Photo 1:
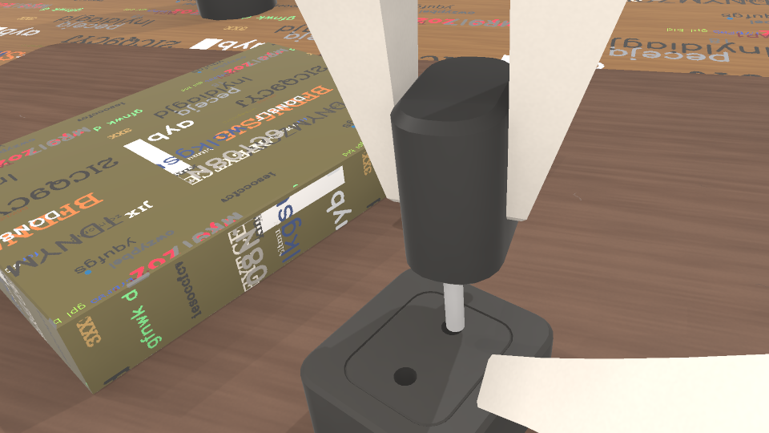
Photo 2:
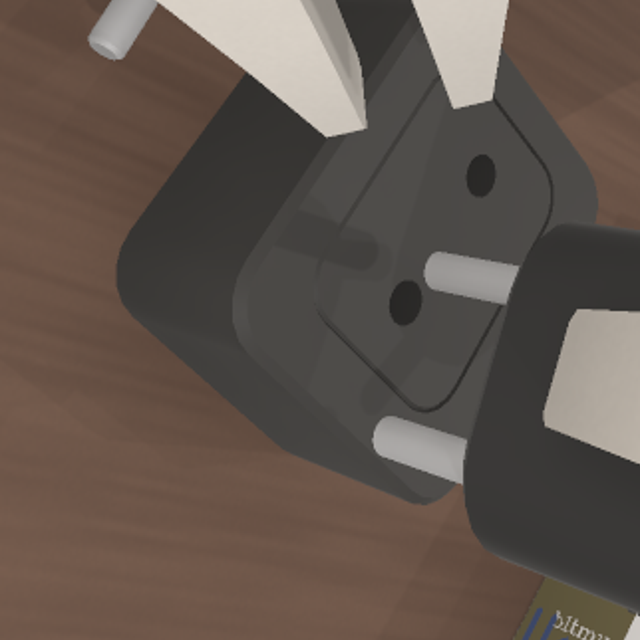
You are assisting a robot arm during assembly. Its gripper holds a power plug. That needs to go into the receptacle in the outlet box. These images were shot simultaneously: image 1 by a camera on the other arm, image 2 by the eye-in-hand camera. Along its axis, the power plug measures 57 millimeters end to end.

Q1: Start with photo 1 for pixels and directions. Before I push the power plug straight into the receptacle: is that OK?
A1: Not yet. Turn the power plug 18° clockwise, as seen from its back end. Shift the power plug 9 mm left and 12 mm closer to the camera. Then guide it straight in.
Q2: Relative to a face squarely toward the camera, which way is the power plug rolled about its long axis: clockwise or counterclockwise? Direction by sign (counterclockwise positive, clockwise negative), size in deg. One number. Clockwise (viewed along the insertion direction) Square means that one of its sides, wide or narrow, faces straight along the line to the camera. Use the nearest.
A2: -17
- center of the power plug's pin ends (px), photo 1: [466, 299]
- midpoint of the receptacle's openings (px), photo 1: [429, 350]
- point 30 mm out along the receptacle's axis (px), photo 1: [424, 253]
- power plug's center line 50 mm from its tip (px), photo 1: [459, 119]
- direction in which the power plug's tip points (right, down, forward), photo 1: [0.11, 0.81, 0.58]
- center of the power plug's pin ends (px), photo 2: [409, 350]
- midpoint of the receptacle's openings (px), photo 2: [444, 237]
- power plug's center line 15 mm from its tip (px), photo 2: [512, 378]
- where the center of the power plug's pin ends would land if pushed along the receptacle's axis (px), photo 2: [379, 342]
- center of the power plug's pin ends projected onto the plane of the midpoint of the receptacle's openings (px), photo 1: [466, 314]
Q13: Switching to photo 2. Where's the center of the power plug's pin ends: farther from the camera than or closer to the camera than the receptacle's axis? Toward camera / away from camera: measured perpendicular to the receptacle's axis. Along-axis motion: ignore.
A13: closer
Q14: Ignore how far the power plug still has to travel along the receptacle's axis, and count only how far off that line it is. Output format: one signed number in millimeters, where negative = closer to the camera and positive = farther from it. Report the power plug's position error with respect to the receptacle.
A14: -7
